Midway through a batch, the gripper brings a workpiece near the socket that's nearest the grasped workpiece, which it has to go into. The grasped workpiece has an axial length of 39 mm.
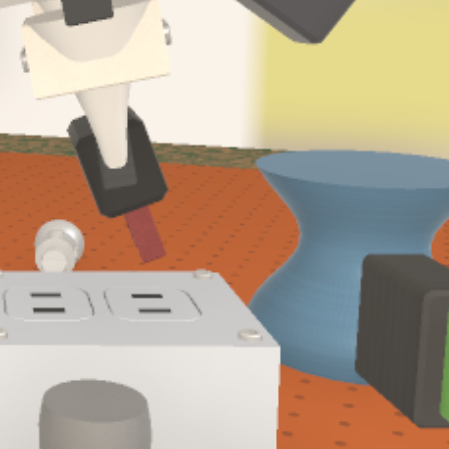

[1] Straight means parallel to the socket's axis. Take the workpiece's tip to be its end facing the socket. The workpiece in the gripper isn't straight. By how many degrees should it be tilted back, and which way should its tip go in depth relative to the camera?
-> 6.0°, tip toward the camera

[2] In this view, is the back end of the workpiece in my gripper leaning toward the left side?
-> Yes

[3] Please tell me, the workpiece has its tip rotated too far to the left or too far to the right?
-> Too far to the right.

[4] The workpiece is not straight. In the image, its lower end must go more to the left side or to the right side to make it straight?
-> left
